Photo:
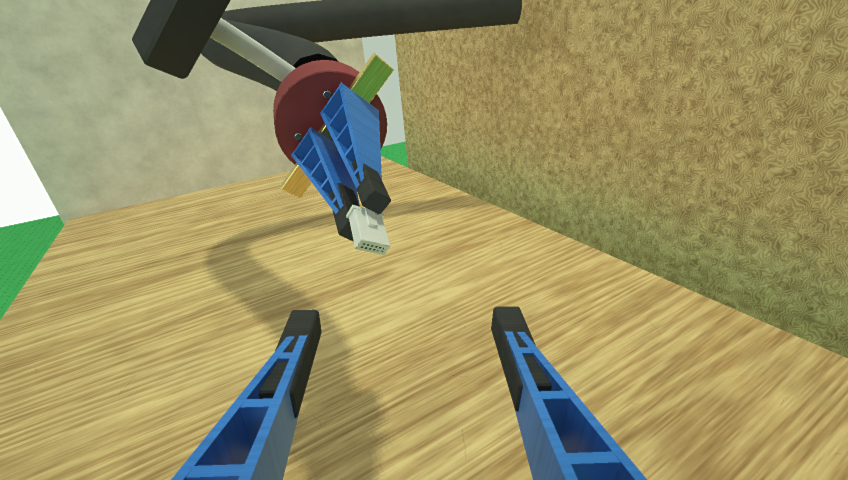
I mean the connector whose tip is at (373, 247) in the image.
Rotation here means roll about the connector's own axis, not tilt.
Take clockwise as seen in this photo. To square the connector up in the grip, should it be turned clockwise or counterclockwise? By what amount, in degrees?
11.4° clockwise
